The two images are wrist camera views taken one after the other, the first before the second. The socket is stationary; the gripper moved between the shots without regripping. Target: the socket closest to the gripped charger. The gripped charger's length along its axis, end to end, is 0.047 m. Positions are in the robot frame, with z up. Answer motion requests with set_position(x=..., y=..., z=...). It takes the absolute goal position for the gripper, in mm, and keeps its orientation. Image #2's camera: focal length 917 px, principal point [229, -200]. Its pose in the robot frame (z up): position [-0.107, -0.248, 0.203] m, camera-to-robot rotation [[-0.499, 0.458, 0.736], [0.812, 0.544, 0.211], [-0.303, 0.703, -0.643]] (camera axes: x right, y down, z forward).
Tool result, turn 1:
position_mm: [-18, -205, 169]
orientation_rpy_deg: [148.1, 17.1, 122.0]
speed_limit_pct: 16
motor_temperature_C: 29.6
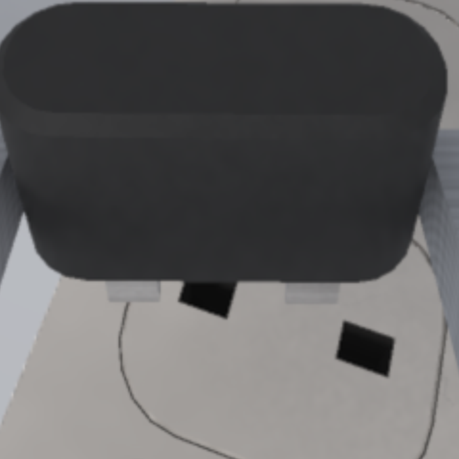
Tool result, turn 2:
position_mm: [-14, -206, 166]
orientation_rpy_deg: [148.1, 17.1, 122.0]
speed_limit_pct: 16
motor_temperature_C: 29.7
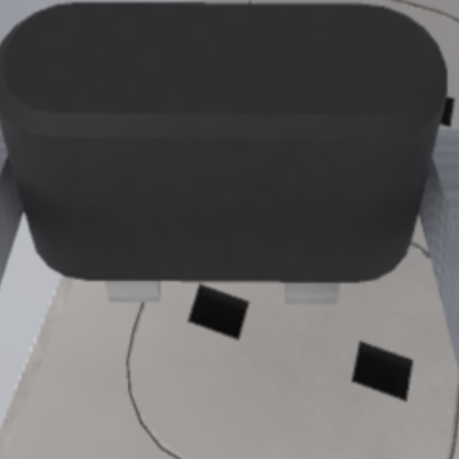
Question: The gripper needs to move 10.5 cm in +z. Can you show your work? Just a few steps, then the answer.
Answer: Now at [-14, -206, 166]
Move by [0, 0, 105]
x: -14 + 0 = -14
y: -206 + 0 = -206
z: 166 + 105 = 271
Final answer: set_position(x=-14, y=-206, z=271)
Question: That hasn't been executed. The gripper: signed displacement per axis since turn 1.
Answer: [4, -1, -3]
